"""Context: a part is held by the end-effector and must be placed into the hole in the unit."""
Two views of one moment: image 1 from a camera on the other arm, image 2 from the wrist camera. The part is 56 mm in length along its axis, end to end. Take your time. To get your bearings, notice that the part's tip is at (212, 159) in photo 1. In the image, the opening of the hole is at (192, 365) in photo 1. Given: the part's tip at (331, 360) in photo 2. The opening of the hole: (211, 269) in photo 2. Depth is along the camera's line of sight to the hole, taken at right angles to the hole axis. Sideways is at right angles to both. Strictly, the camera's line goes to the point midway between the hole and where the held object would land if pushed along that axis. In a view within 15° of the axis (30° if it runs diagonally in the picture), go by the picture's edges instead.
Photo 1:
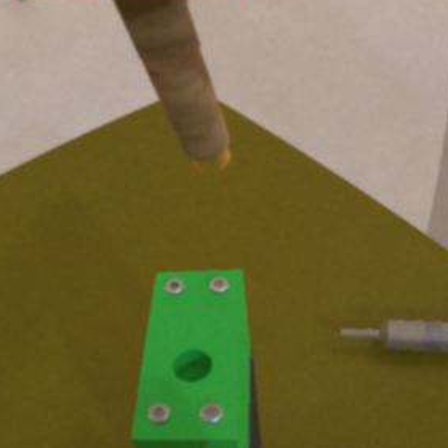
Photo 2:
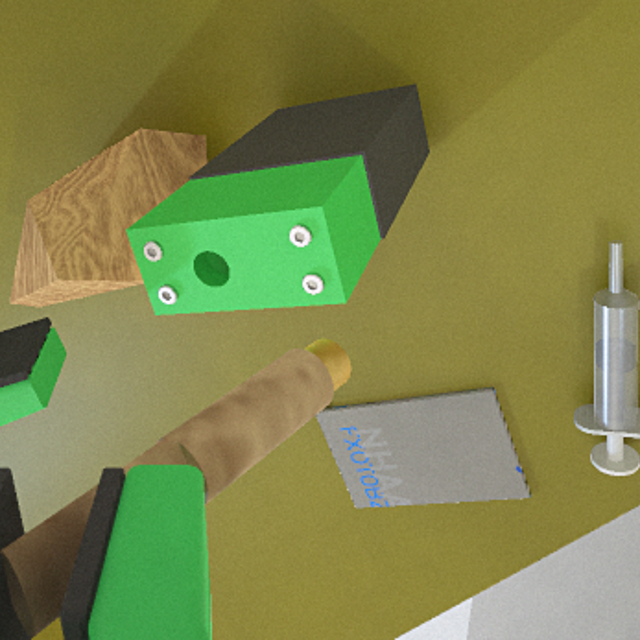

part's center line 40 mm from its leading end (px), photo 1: (157, 19)
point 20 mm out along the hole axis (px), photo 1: (177, 302)
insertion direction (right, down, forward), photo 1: [0.07, 0.65, 0.75]
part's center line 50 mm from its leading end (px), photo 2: (64, 559)
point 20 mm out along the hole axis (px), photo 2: (165, 318)
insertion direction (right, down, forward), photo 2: [0.33, -0.40, 0.85]
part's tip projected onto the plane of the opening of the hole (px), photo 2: (371, 280)
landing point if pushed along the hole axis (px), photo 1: (224, 251)
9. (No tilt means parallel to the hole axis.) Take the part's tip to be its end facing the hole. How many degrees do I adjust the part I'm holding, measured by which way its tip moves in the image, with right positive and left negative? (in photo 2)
-18°
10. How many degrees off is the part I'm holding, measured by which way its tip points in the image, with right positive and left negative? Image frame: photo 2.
18°
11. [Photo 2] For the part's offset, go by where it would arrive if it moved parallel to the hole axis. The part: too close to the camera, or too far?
Too close
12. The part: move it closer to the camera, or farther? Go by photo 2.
Farther
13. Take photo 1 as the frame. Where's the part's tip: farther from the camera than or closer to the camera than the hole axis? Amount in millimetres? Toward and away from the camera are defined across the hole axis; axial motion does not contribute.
farther, 31.9 mm
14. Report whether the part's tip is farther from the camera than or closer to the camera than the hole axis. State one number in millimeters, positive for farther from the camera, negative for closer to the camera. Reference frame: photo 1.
31.9
